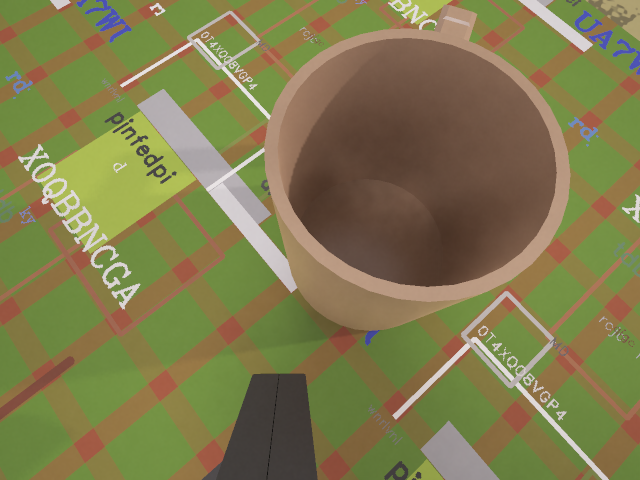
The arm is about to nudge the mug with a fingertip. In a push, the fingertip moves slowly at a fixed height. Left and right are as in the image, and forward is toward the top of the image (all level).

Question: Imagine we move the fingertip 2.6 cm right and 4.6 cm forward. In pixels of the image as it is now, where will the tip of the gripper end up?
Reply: (362, 242)

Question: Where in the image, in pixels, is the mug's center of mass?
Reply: (386, 207)

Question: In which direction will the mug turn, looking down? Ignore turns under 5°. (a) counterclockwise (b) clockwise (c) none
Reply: c
